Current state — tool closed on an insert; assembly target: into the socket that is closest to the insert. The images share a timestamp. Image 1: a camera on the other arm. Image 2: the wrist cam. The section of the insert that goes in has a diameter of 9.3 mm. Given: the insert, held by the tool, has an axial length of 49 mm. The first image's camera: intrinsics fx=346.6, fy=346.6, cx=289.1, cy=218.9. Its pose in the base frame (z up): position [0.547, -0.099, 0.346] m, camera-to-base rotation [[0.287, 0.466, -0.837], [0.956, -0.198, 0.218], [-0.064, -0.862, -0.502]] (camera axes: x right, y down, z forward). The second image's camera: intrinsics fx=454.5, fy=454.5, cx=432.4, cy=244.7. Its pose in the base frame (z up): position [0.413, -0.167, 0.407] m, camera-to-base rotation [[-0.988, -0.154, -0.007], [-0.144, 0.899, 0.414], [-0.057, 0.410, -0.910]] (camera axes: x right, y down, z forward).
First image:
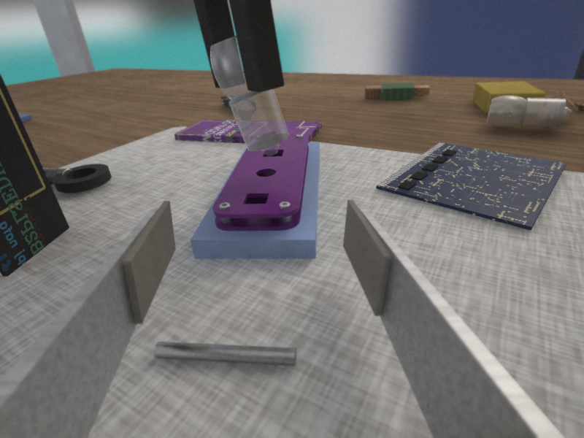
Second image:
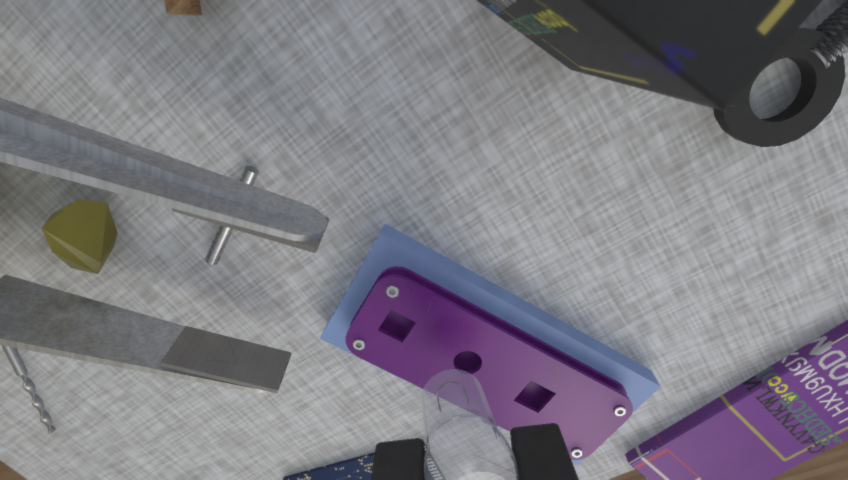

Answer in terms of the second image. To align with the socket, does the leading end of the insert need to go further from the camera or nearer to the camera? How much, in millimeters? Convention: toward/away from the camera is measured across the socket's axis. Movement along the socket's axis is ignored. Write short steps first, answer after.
The second image: tip at (449, 388), socket at (467, 362)
The first image: tip at (272, 153), socket at (266, 172)
Let g be the gap along the axis, d the offset away from the second image's camera, and s the offset to the right in the second image
s ≈ -5.8 mm
In the second image it looks 8.1 mm out along the axis: 0.63 g + 0.78 d + 0.02 s = 8.1
In the first image it looks 8.1 mm out along the axis: 0.93 g + 0.13 d + 0.35 s = 8.1
Solving: g = 10.6 mm, d = 2.0 mm
=> 2.0 mm nearer

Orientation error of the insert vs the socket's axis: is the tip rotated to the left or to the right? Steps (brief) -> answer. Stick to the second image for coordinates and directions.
Tip at (449, 388)
30 mm back along its center line: (464, 448)
If it were straight, that would be at (447, 469)
The difference has a component of 17.6 px to the right
At about 3.89 px/mm, that's 17.6 / 3.89 = 4.5 mm
Its rear end leans asin(4.5 / 30) = 9° that way, so its tip points to the left
=> left

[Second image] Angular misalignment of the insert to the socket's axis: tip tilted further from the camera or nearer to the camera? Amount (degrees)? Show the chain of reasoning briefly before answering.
If it were straight, the insert would be seen about 42° from end-on
It's seen about 30° from end-on
Its rear end leans 42 - 30 = 12° nearer to the camera, so its tip points further from the camera
=> 12 degrees further

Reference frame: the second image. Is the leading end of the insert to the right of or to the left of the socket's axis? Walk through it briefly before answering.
Tip at (449, 388), socket at (467, 362)
Gap along the axis ≈ 10.7 mm
Pushed straight in, it lands at (450, 367)
Its miss has a component of 17.1 px to the left
Scale that way ≈ 2.95 px/mm
Offset = 17.1 / 2.95 = 5.8 mm
=> left
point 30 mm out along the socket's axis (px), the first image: (259, 108)
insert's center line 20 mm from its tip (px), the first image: (256, 110)
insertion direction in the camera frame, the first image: [0.06, 0.86, 0.50]
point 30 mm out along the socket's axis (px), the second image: (469, 432)
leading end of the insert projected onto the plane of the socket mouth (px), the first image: (274, 175)

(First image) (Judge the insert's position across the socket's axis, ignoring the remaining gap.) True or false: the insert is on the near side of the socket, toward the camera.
True

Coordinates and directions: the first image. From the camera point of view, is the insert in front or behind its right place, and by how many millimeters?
In front, 4.7 mm
